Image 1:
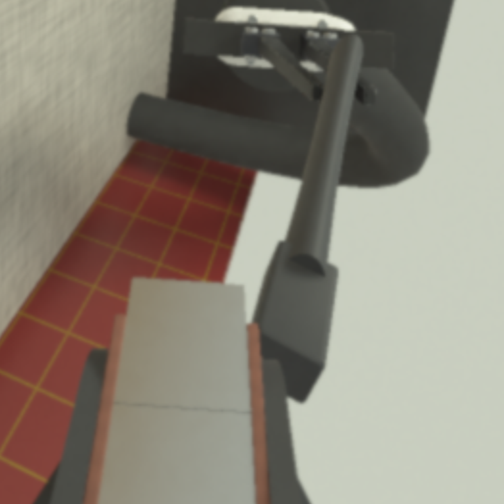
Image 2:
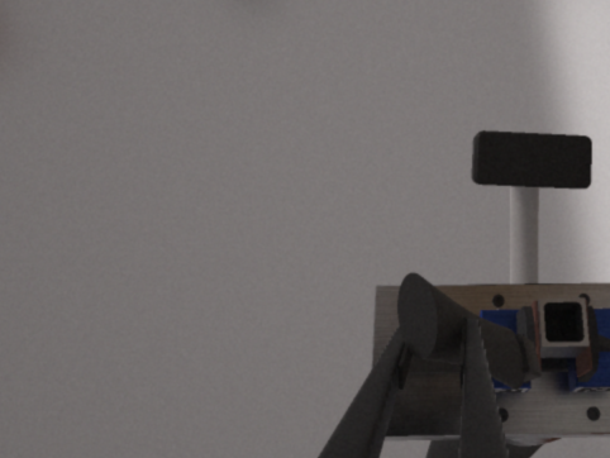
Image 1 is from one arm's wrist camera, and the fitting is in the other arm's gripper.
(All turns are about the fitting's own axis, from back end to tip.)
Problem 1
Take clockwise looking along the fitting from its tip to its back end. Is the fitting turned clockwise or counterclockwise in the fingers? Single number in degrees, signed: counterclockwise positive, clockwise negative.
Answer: -11
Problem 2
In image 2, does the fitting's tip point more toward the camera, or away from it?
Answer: away
